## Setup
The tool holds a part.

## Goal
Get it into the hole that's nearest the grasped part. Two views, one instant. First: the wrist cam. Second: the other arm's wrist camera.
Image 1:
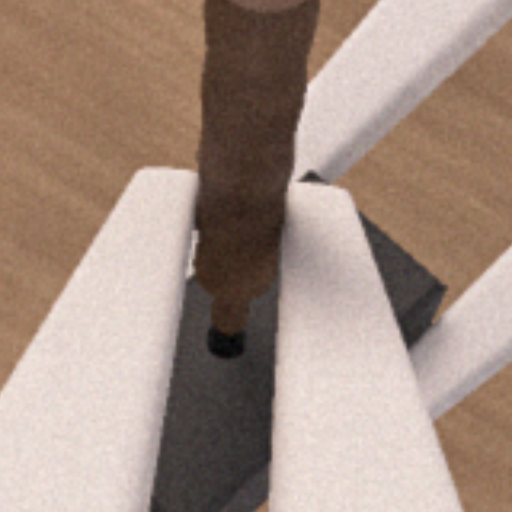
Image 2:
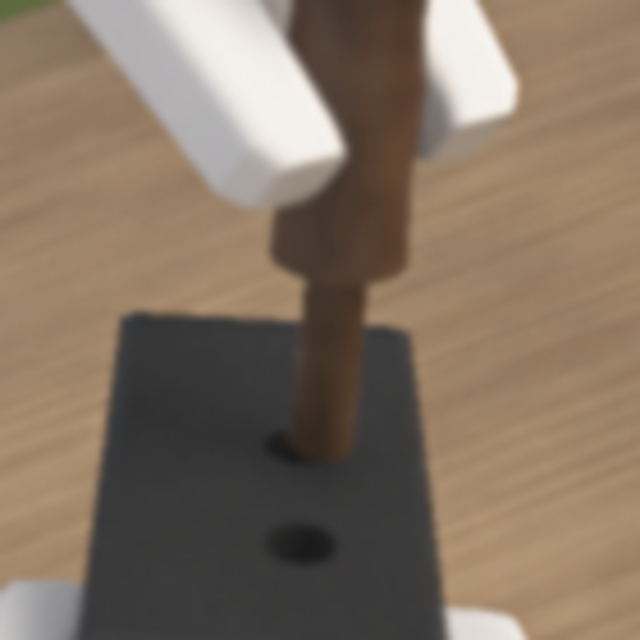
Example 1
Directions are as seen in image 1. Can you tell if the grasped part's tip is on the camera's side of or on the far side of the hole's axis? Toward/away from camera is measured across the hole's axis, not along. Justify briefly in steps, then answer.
Image 1: tip at (229, 317), hole at (226, 340)
Image 2: tip at (321, 447), hole at (298, 446)
Let g be the gap along the axis, d the offset away from image 1's camera, and s the offset to the right in image 1
s ≈ 0.1 mm
In image 1 it looks 2.5 mm out along the axis: 0.38 g + 0.92 d = 2.5
In image 2 it looks 0.1 mm out along the axis: 0.86 g - 0.37 d - 0.34 s = 0.1
Solving: g = 1.1 mm, d = 2.3 mm
Answer: Far side
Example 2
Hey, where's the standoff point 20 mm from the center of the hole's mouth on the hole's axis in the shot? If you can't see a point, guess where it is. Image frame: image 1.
(234, 260)
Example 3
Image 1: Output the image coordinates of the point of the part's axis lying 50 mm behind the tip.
(256, 58)
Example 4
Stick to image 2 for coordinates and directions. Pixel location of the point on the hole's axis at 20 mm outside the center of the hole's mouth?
(321, 159)
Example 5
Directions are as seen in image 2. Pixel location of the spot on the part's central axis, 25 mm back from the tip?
(354, 76)
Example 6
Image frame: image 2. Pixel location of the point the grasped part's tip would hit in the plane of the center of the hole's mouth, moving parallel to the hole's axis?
(319, 461)
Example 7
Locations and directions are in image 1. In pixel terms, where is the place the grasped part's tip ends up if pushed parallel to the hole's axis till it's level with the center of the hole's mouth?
(229, 321)
